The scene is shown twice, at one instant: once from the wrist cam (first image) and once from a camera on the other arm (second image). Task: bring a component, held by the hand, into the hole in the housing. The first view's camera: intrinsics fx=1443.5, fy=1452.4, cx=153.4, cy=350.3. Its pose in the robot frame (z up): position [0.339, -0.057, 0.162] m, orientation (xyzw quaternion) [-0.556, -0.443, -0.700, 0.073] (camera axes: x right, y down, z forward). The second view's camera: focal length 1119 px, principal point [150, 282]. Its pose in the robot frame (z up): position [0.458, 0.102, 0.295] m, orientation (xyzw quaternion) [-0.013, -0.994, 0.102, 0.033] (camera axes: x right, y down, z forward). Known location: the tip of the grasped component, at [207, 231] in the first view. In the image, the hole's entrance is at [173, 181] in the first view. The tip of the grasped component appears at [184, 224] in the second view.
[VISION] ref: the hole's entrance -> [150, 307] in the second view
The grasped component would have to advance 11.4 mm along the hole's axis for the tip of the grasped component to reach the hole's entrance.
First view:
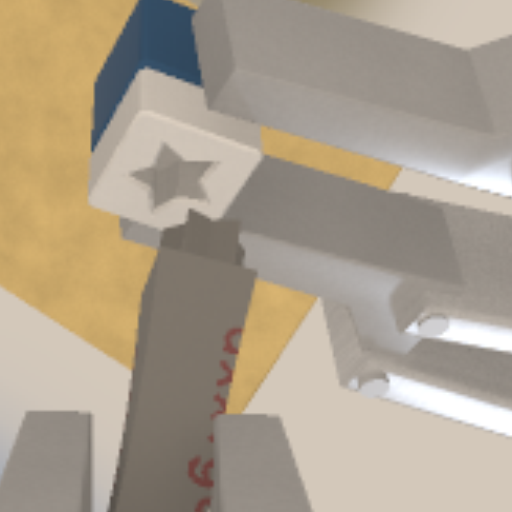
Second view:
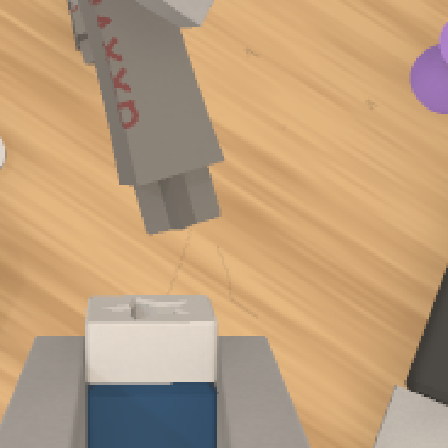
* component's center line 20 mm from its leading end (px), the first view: [178, 391]
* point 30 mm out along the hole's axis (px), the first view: [171, 378]
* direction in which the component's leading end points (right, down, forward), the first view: [0.17, -0.87, 0.45]
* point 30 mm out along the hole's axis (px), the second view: [149, 74]
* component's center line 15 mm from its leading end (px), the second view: [153, 109]
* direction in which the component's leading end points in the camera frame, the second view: [0.27, 0.95, 0.16]
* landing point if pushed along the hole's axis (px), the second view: [184, 311]
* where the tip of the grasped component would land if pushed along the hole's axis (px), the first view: [206, 162]
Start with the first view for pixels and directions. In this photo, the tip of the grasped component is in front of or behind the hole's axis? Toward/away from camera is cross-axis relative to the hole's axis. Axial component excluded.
in front
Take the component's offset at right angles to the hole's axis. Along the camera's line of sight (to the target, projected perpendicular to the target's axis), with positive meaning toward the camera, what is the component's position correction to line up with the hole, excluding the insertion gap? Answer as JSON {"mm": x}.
{"mm": -3.0}
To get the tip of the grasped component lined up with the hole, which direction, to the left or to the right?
left
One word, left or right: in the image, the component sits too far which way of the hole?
right
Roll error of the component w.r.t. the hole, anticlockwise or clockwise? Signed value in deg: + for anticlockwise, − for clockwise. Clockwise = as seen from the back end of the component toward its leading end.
+13
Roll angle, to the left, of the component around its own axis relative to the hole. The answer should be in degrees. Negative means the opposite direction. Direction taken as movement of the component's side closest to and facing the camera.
+13
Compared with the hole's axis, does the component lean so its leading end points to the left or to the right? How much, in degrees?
right, 9°
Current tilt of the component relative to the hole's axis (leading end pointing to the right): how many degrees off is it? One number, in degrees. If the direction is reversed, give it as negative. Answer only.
+9
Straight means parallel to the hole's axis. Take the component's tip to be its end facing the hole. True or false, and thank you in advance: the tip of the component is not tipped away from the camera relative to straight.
True
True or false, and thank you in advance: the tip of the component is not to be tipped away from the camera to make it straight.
False
